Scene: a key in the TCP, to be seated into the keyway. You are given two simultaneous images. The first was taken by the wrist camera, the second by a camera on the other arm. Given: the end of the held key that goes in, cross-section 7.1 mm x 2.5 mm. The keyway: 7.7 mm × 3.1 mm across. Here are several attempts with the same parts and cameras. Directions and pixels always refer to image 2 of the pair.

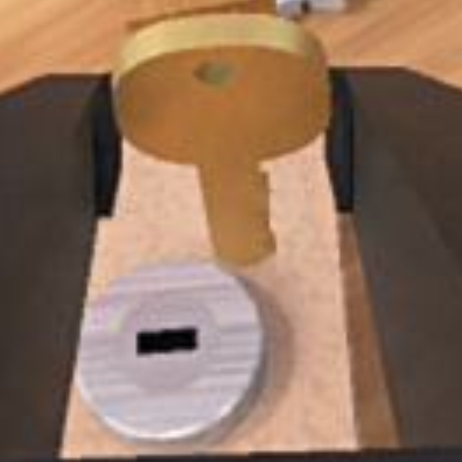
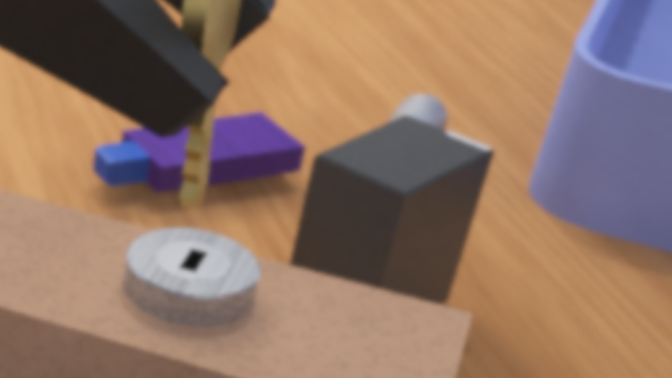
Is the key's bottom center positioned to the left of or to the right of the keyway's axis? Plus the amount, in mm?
Left, 2 mm
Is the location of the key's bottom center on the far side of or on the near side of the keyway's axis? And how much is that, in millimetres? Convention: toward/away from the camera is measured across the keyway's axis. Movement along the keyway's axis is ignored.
Near side, 12 mm
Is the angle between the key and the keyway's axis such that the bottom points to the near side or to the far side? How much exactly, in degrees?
Far side, 2 degrees
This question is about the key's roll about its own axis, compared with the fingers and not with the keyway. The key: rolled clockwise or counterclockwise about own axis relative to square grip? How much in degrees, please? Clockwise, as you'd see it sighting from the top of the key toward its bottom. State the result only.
0 degrees
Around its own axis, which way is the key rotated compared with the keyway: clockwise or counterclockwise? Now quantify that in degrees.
0 degrees
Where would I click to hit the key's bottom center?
[191, 205]
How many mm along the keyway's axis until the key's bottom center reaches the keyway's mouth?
17 mm

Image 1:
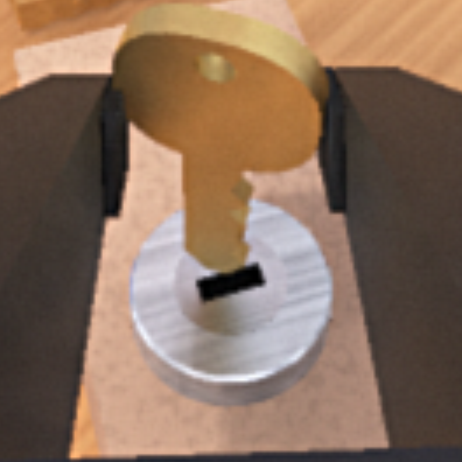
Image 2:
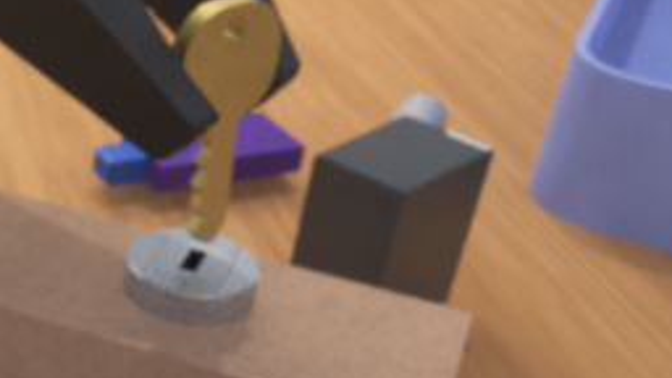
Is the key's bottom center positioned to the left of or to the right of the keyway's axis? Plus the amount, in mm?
Right, 1 mm
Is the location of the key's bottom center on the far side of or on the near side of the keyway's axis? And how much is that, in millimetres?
Far side, 1 mm
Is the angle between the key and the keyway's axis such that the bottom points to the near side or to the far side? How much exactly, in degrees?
Near side, 1 degree
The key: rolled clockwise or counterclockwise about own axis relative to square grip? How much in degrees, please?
Clockwise, 18 degrees
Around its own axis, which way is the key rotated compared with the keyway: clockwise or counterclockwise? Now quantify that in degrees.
Clockwise, 33 degrees
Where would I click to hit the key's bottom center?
[202, 239]
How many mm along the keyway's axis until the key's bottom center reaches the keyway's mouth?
4 mm

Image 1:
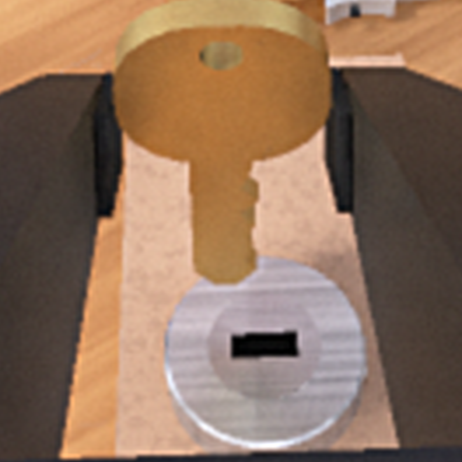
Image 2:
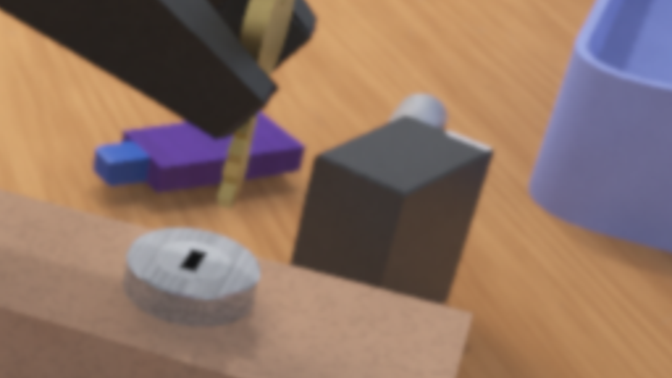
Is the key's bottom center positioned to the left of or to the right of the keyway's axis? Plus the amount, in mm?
Right, 4 mm
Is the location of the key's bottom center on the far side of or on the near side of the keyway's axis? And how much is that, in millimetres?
Far side, 3 mm
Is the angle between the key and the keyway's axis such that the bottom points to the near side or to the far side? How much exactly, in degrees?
Far side, 2 degrees
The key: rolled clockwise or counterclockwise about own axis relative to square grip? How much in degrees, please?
0 degrees
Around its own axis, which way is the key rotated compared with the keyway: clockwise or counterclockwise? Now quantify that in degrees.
0 degrees
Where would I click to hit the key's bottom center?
[226, 204]
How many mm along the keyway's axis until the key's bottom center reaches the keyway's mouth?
10 mm

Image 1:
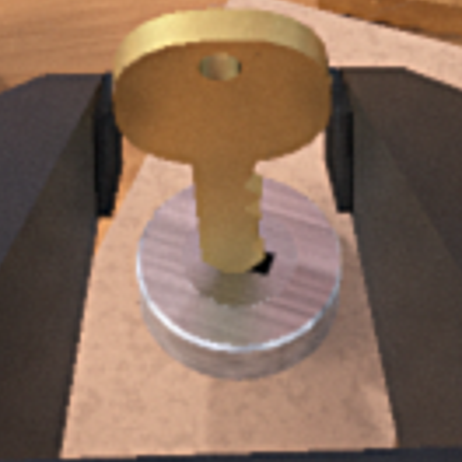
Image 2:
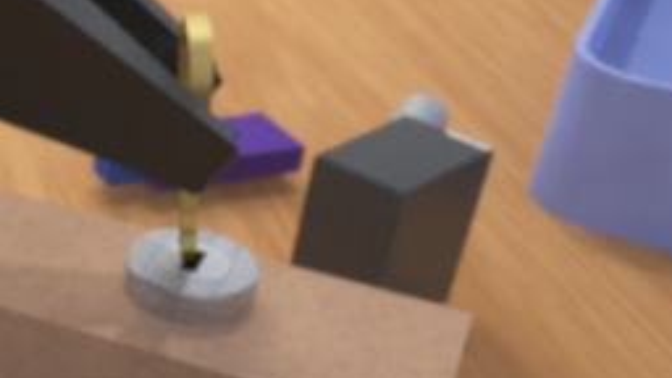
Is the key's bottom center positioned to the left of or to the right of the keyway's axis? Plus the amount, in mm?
Left, 1 mm
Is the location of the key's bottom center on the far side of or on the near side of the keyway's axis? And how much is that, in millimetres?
0 mm
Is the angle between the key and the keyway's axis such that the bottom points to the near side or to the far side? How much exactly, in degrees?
Near side, 1 degree
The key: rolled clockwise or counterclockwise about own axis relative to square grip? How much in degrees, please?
0 degrees
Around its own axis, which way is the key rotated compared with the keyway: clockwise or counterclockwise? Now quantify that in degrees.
Counterclockwise, 22 degrees
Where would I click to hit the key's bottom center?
[186, 256]
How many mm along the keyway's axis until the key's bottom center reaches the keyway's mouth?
0 mm

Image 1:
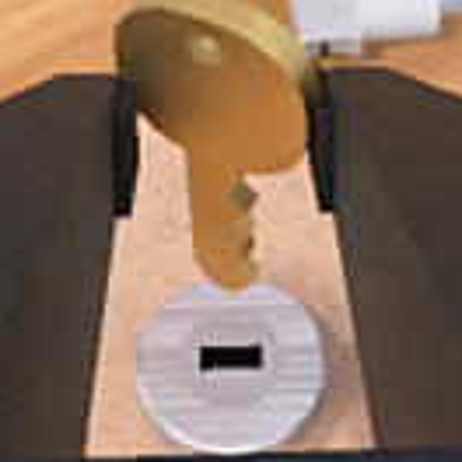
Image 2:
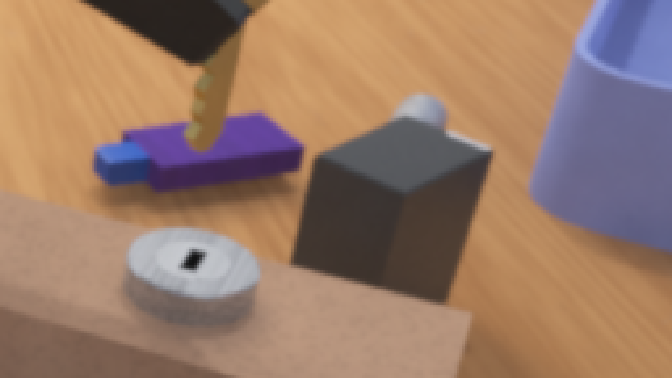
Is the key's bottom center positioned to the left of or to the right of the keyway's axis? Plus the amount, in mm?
Left, 2 mm
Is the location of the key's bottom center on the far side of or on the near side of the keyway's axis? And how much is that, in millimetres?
Far side, 1 mm
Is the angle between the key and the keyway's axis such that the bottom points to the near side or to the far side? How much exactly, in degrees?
Near side, 1 degree
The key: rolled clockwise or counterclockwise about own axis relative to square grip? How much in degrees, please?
Clockwise, 29 degrees
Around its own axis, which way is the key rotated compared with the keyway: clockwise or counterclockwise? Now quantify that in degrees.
Clockwise, 29 degrees
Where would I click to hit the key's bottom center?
[199, 148]
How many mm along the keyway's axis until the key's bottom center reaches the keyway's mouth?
22 mm
